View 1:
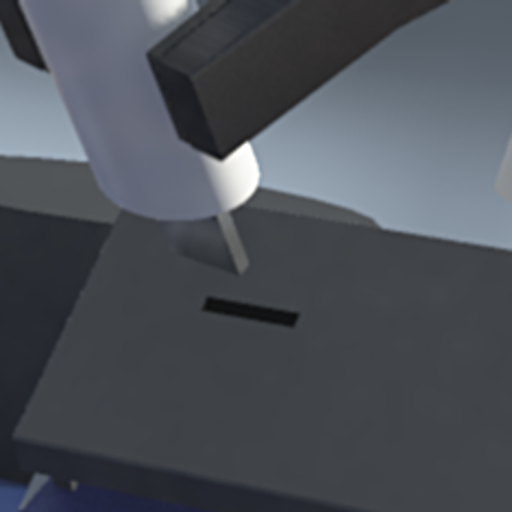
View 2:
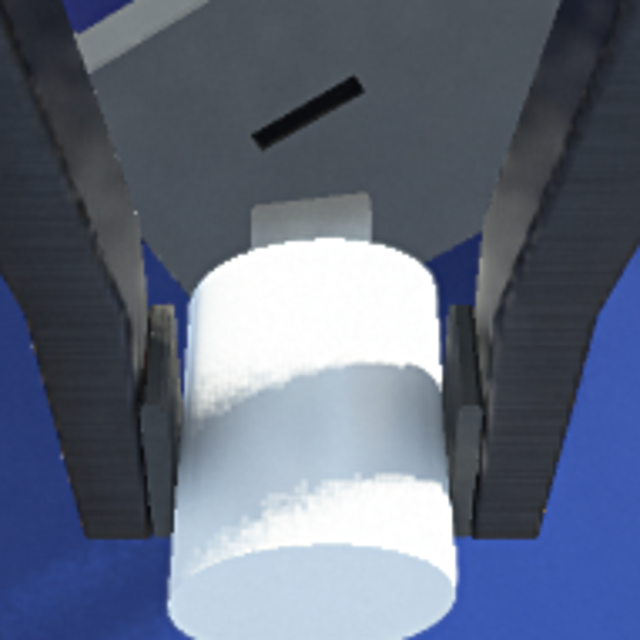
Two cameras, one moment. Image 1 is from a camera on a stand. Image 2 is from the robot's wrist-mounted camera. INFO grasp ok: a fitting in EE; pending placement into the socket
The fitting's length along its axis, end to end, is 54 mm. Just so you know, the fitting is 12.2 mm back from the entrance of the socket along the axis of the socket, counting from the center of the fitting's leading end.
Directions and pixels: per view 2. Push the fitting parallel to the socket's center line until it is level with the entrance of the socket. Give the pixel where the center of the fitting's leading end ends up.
(289, 141)
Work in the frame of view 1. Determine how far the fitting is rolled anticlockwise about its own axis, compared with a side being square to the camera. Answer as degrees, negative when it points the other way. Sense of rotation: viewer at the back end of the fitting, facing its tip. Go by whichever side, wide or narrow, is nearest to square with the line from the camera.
+35
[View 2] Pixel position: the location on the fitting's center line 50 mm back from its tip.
(311, 569)
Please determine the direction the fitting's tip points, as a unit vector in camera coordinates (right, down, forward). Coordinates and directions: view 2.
[0.00, -0.75, 0.66]
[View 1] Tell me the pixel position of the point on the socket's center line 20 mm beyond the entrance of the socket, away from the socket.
(232, 212)
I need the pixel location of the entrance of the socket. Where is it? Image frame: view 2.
(307, 113)
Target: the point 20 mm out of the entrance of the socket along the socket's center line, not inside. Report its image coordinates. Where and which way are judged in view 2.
(346, 220)
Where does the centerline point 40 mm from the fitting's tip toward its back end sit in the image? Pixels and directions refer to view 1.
(114, 20)
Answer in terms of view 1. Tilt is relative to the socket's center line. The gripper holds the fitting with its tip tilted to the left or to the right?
The tip is tilted to the right.
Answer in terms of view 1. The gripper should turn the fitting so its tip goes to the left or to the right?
So the tip goes to the left.
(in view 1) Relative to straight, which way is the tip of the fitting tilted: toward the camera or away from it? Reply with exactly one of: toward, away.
toward
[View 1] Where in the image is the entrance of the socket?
(250, 311)
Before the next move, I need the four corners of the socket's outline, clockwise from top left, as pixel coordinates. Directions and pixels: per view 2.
(250, 135), (354, 74), (365, 92), (261, 151)
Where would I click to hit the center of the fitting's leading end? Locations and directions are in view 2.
(311, 205)
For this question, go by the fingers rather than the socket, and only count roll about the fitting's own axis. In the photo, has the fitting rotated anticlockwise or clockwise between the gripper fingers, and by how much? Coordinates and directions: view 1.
It has rotated 8° anticlockwise between the fingers.
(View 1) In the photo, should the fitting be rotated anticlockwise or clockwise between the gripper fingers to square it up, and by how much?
It should be rotated 8° clockwise between the fingers.
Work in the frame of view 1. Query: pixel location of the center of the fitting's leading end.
(209, 259)
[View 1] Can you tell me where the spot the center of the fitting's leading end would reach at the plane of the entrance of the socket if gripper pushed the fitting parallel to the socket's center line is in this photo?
(221, 319)
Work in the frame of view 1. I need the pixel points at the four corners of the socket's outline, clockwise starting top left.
(207, 295), (300, 313), (294, 328), (200, 310)
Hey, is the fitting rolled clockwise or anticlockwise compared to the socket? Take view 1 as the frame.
clockwise
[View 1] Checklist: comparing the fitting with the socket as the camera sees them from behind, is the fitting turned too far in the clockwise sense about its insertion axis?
Yes
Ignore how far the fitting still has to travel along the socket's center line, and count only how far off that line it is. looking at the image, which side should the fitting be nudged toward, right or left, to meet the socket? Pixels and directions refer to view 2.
right
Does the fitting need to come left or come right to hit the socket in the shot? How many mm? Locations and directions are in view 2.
Right, 2.9 mm
